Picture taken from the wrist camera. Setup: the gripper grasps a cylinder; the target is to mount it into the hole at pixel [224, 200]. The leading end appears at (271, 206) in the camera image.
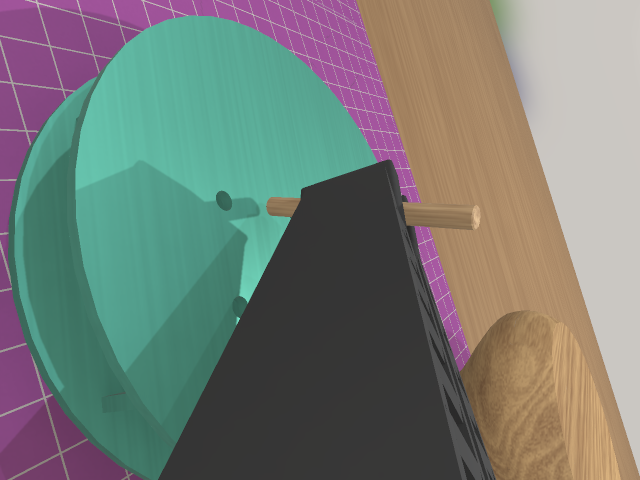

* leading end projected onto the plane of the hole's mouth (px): (261, 210)

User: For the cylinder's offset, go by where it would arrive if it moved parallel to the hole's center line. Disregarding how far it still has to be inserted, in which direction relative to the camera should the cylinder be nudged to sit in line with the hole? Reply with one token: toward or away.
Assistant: toward
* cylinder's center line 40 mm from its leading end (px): (438, 215)

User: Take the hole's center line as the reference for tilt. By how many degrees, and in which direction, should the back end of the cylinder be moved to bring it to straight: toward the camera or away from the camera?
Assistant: 7.3°, away from the camera

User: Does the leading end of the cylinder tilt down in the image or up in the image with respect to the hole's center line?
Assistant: up

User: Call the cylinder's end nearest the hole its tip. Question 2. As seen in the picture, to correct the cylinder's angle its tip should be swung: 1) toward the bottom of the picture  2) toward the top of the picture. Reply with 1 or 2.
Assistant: 1
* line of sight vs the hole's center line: 47.1°
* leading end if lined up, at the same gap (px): (234, 195)
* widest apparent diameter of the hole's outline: 21 px
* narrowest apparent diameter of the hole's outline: 14 px
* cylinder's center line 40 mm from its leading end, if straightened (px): (431, 138)
